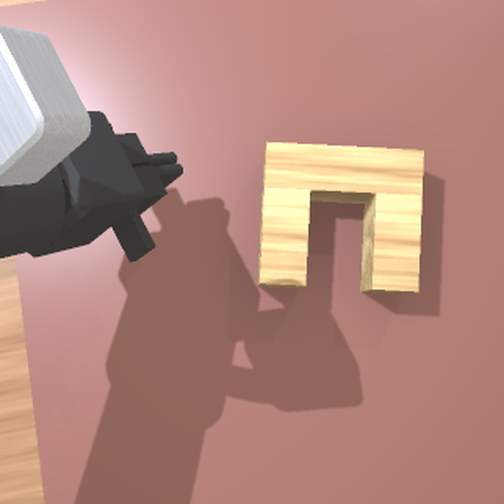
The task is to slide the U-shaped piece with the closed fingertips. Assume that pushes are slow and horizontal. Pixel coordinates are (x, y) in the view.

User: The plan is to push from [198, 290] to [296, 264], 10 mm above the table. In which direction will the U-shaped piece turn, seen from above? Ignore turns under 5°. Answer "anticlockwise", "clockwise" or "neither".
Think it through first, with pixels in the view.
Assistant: In the view, it goes mostly right.
The center of mass is at [337, 212].
The push's line passes below the center of mass.
Pushing right, below the center of mass, turns it counterclockwise.
Answer: anticlockwise
